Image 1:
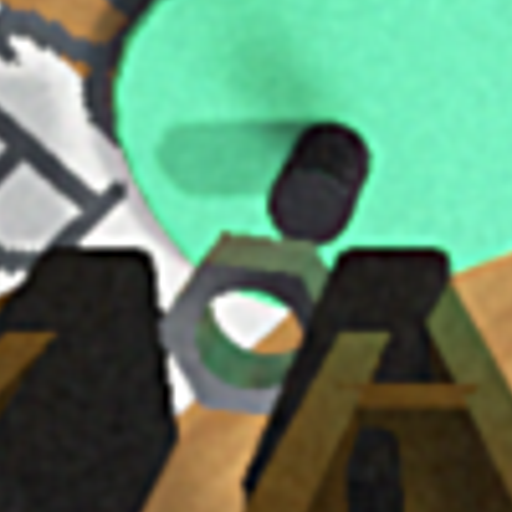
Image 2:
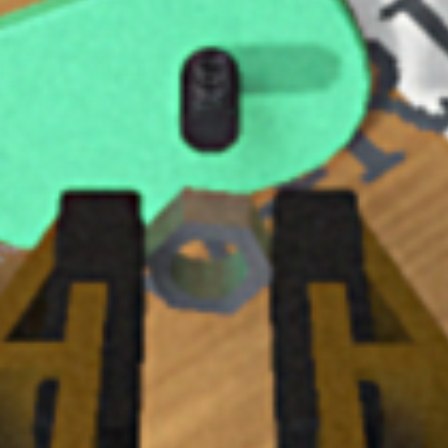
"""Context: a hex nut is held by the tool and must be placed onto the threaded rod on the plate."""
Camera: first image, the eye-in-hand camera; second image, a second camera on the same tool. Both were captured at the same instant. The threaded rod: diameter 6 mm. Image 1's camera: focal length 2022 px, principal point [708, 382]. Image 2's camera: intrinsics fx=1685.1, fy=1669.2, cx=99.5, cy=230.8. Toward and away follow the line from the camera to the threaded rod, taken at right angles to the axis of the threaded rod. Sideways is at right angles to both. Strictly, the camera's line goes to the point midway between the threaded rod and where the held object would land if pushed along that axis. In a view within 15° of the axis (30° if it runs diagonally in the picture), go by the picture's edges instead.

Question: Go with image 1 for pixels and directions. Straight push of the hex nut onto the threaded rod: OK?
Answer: Yes. It's lined up and straight, so guide it straight on.
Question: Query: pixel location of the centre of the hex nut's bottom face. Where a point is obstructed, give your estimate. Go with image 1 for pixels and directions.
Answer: [266, 306]
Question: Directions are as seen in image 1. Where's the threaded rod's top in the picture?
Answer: [308, 210]
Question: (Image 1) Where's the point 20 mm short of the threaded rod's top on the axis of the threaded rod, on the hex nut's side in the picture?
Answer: [248, 335]
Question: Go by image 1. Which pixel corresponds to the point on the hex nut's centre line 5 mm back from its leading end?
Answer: [249, 341]
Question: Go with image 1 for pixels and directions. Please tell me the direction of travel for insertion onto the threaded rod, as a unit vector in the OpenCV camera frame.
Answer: [0.00, -0.45, 0.89]
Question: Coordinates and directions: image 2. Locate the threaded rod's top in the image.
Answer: [210, 130]
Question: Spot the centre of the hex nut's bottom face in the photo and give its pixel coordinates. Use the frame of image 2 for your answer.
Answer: [208, 231]
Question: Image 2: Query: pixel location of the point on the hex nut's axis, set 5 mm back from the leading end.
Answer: [208, 268]
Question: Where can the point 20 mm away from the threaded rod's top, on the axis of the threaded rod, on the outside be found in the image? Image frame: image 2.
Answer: [210, 266]
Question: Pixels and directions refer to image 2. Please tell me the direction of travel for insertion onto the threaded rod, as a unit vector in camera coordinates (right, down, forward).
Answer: [0.05, -0.62, 0.78]
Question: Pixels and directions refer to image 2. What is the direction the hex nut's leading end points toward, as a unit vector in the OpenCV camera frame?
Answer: [0.05, -0.62, 0.78]
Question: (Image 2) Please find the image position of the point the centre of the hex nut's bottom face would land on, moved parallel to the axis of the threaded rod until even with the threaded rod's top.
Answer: [208, 129]
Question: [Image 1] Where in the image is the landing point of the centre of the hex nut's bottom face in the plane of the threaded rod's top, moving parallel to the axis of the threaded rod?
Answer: [310, 212]
